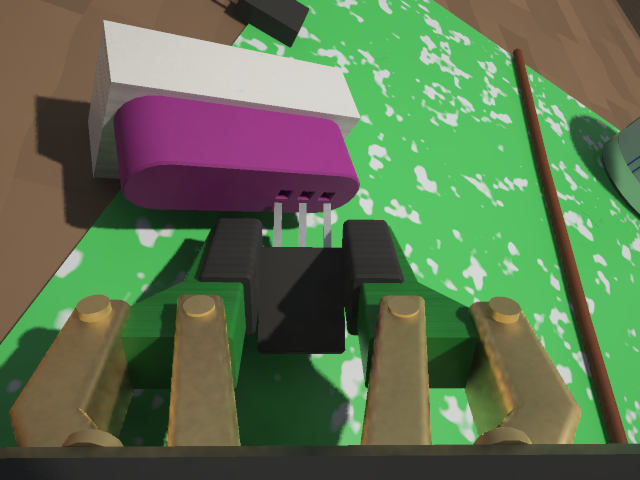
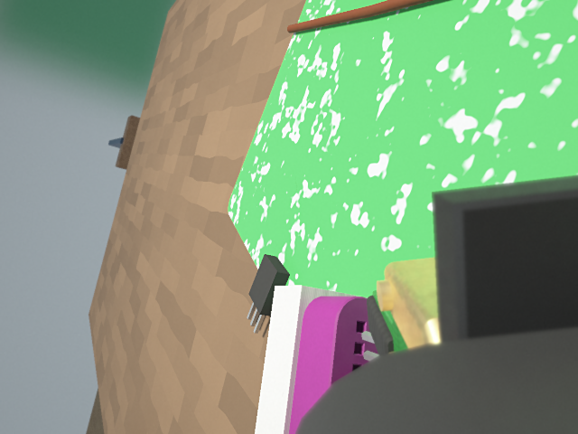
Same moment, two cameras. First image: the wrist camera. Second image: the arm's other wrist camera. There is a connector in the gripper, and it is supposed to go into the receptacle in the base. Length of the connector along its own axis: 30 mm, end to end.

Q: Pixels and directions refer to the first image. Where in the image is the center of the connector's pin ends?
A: (302, 204)
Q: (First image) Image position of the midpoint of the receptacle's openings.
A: (306, 195)
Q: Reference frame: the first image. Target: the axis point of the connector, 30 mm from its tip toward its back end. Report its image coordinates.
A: (301, 351)
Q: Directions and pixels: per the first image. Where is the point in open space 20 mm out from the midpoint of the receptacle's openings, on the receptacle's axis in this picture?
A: (332, 281)
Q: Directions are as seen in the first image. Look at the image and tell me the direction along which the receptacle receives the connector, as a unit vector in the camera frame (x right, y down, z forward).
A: [-0.27, -0.86, 0.43]
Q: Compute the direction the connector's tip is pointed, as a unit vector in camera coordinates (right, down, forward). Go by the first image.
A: [0.00, -0.96, 0.29]
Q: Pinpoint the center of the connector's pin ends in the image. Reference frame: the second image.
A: (365, 354)
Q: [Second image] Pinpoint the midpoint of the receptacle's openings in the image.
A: (359, 348)
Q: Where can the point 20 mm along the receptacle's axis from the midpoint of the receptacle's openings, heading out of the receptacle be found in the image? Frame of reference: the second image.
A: (420, 359)
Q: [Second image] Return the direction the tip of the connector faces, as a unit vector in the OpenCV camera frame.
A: [-0.68, -0.08, 0.73]
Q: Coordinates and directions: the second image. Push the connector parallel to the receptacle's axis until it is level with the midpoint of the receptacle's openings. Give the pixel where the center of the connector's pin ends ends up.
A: (360, 353)
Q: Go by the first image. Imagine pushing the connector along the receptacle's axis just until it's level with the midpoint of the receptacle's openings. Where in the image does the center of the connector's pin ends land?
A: (300, 197)
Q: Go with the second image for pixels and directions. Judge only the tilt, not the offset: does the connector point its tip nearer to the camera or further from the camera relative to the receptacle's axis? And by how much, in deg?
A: nearer, 16°
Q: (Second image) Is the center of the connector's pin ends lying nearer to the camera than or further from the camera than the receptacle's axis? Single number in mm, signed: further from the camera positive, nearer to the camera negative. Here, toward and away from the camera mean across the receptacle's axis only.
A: 1
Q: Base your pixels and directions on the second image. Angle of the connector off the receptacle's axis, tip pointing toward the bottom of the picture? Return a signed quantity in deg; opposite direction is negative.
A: -8
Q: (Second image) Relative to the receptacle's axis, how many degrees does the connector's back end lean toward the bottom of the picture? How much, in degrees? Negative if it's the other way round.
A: 8
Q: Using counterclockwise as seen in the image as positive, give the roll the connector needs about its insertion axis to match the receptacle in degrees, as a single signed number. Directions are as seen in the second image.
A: -27
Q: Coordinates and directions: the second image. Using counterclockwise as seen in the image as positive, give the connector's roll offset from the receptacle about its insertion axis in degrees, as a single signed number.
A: 27
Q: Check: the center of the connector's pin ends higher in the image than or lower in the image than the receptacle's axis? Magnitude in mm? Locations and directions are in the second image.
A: lower, 1 mm
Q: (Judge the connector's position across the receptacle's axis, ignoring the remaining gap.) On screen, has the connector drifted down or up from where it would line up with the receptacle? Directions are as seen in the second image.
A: Down
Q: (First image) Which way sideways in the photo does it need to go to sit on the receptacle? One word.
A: right
